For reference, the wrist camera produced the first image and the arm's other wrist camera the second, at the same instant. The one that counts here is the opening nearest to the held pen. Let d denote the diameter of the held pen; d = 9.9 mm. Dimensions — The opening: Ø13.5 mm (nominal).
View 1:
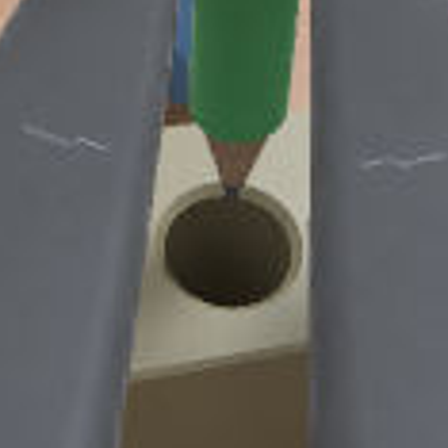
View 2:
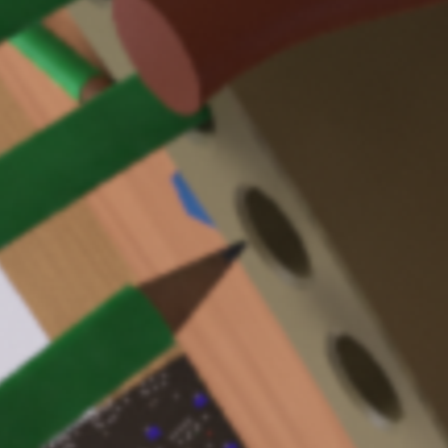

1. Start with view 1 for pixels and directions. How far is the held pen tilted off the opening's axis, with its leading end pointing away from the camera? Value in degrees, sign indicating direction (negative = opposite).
-1
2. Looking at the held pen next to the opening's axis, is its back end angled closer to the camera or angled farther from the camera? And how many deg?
1 deg farther
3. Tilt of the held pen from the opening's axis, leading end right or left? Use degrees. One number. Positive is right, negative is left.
+5
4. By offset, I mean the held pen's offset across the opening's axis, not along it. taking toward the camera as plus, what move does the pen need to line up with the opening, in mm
+4.7 mm
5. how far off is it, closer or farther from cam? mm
farther, 4.7 mm
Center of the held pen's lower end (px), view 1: [231, 197]
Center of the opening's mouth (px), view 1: [229, 244]
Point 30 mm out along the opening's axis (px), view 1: [266, 69]
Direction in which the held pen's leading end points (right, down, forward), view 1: [-0.08, 0.71, 0.70]
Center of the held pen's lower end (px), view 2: [245, 242]
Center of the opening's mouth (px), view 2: [272, 237]
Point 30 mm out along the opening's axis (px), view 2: [77, 367]
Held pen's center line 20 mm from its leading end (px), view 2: [124, 334]
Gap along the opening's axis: 1.7 mm
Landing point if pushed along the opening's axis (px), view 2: [255, 235]
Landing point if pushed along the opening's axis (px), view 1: [229, 206]
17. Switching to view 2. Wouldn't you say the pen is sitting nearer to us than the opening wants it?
No
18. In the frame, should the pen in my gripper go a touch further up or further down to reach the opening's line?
down
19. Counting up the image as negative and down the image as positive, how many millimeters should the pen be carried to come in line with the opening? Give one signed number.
+1.4 mm
